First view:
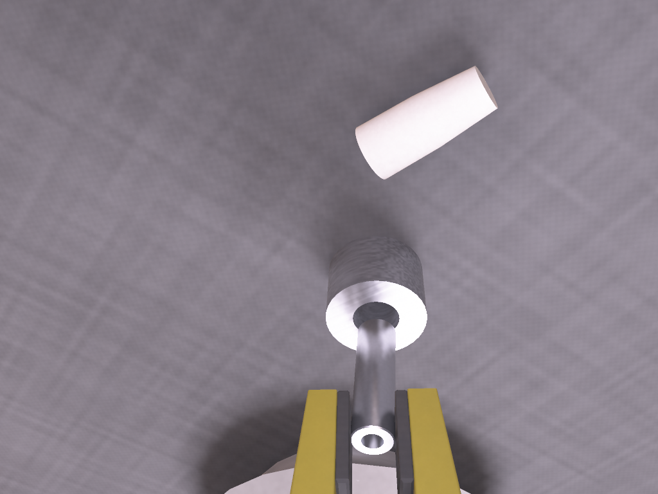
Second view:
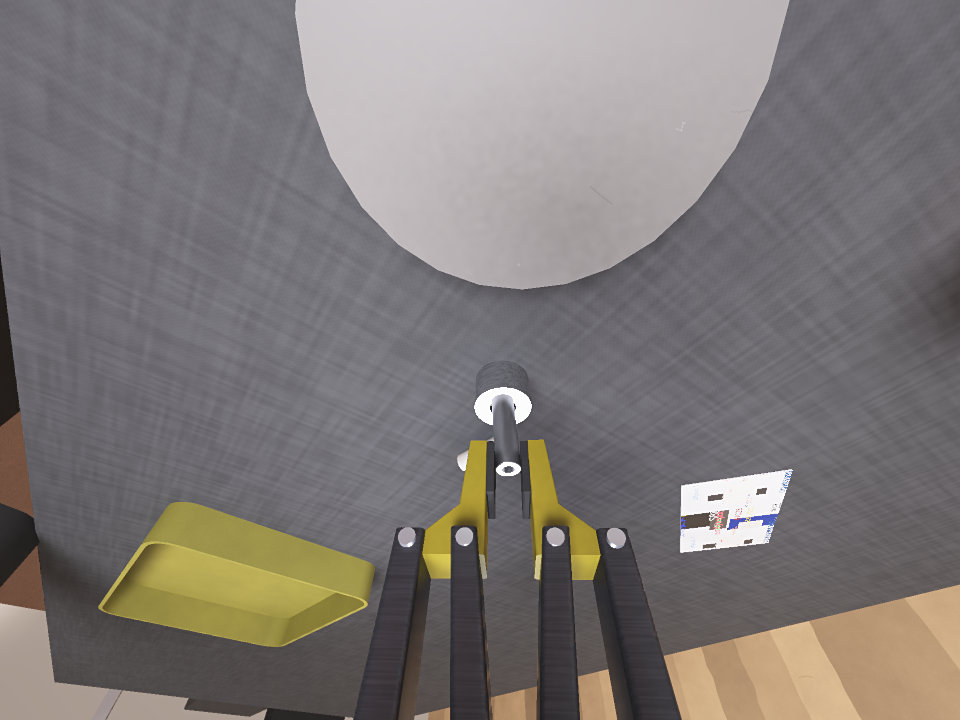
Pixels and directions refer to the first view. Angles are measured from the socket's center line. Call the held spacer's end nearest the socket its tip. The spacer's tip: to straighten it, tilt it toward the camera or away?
Toward, by 2°.
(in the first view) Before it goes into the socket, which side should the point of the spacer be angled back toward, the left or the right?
It should be angled back toward the left.
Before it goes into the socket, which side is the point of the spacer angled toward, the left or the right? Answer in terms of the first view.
It's angled toward the right.
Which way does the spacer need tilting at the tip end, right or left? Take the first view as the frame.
Left
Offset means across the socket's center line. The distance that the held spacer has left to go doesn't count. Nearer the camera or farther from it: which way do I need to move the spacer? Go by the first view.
Nearer the camera.
